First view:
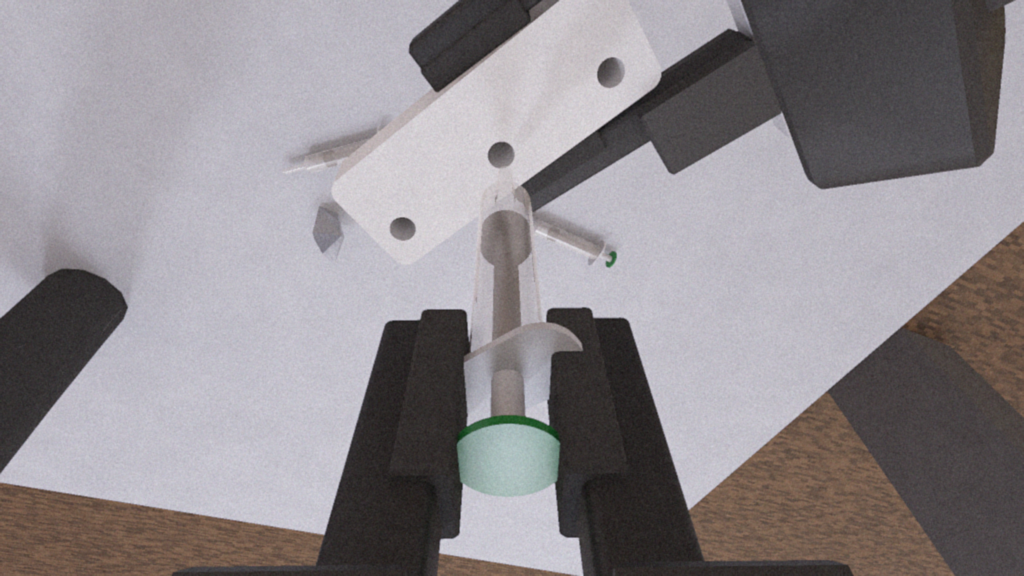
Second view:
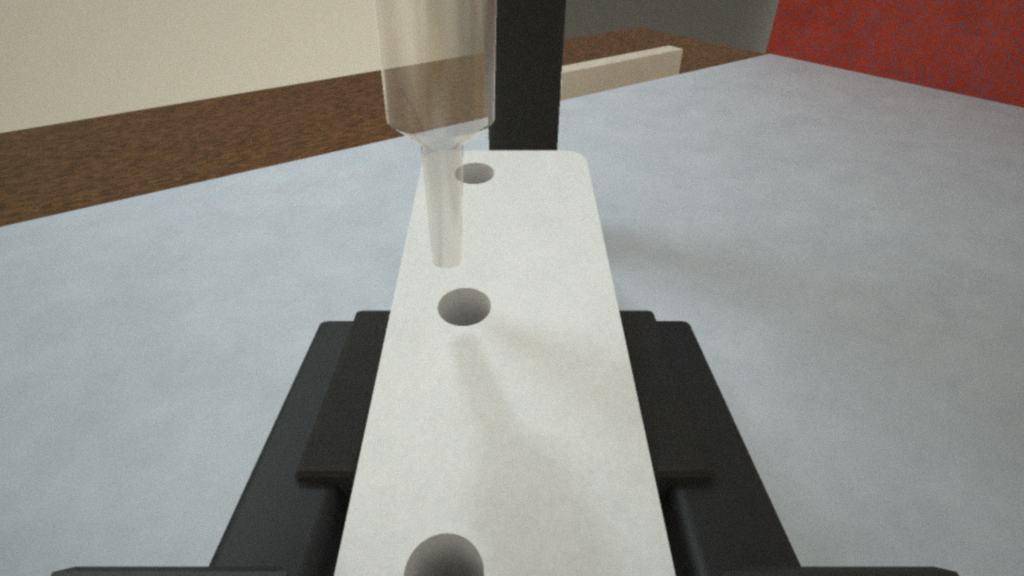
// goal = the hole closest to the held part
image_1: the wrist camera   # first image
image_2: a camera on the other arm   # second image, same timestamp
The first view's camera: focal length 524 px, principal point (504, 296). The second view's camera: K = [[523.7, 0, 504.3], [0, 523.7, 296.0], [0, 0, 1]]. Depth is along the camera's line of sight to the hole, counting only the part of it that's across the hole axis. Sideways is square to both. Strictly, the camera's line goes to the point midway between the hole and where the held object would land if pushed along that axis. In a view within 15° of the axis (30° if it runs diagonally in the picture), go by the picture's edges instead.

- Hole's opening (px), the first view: (501, 155)
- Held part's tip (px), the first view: (504, 173)
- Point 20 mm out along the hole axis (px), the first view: (511, 179)
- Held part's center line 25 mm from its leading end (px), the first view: (505, 213)
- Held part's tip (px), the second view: (446, 260)
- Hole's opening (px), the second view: (464, 306)
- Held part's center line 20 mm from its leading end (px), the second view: (440, 120)
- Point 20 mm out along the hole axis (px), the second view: (455, 194)
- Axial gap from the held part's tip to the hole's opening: 7.9 mm
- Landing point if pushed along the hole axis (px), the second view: (450, 299)
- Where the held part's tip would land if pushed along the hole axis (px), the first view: (501, 164)
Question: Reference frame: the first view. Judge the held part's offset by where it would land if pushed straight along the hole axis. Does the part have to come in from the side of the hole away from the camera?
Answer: Yes
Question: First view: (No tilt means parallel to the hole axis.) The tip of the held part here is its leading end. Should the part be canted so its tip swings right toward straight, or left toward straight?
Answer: Left
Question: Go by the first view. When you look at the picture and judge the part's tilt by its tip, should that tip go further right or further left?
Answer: The tip should go further left.
